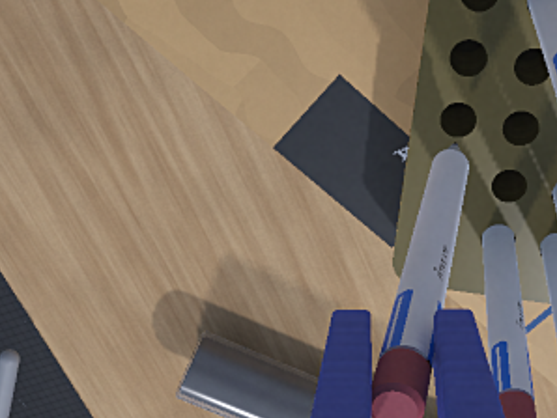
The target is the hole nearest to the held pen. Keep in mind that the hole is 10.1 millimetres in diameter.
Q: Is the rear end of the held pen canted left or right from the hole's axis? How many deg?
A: Left, 5 deg
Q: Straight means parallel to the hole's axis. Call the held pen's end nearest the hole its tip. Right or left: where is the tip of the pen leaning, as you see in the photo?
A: right
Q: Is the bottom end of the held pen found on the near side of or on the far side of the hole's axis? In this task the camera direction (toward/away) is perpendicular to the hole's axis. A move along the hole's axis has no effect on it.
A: Far side
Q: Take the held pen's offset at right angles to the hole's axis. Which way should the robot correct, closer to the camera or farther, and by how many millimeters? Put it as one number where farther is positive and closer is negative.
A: -3.2 mm
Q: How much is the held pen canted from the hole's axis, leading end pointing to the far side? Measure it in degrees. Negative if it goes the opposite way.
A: 0
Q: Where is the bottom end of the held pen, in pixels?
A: [455, 143]
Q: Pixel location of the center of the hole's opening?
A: [458, 120]
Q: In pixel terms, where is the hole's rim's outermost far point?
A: [458, 137]
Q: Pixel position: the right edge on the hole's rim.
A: [476, 119]
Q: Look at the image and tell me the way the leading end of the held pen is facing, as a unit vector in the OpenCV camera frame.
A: [0.16, -0.48, 0.86]
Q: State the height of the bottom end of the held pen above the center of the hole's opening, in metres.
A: 0.0099 m
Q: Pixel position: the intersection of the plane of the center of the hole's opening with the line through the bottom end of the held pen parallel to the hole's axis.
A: [455, 131]
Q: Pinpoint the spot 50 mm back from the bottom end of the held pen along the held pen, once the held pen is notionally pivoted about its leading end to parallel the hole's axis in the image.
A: [455, 223]
